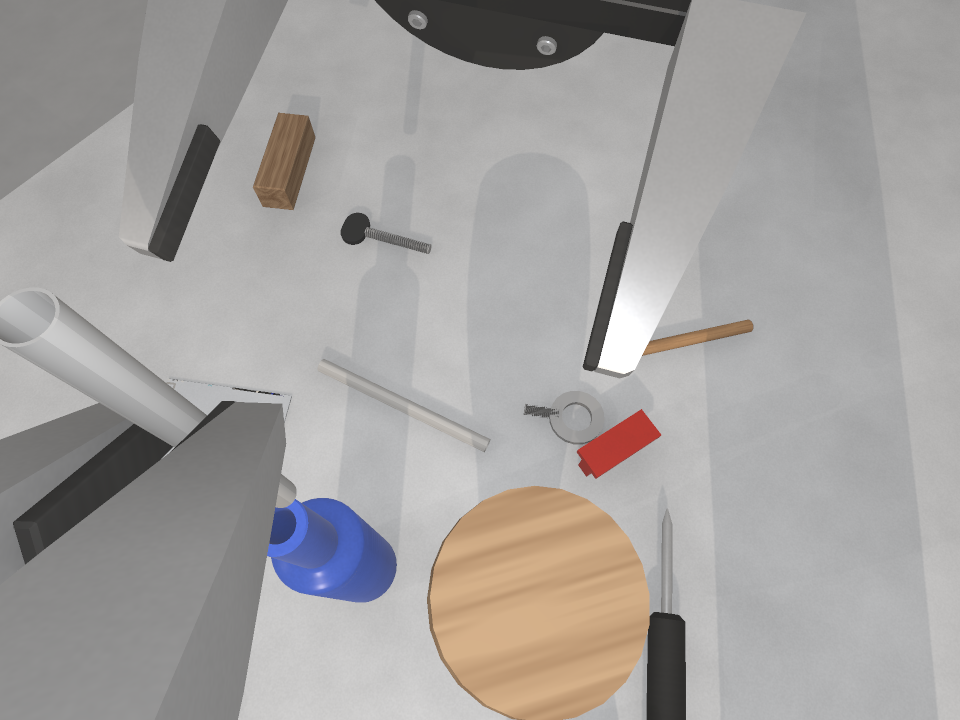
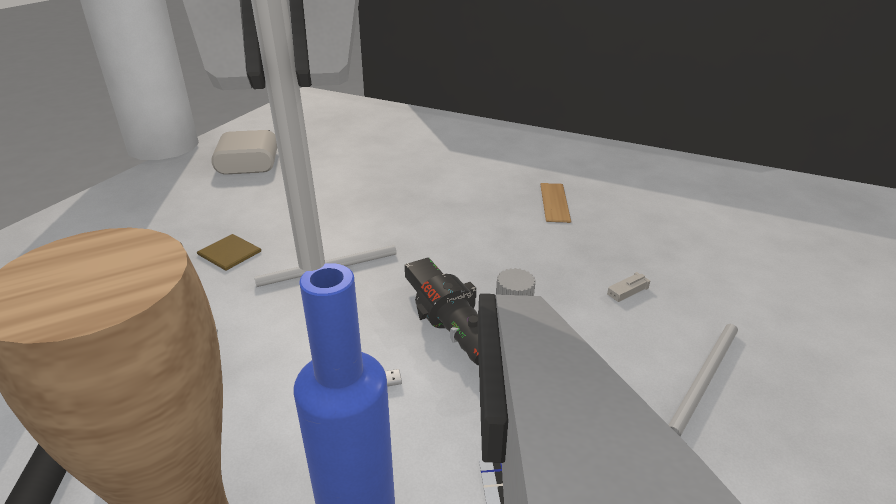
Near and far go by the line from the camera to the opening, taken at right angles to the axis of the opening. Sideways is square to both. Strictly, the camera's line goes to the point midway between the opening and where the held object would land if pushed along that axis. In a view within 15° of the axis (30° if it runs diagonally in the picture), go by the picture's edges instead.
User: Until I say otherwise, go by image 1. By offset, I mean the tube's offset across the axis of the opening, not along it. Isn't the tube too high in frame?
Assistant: Yes
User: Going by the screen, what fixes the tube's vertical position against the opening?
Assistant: Bring it lower
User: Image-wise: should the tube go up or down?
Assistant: Down
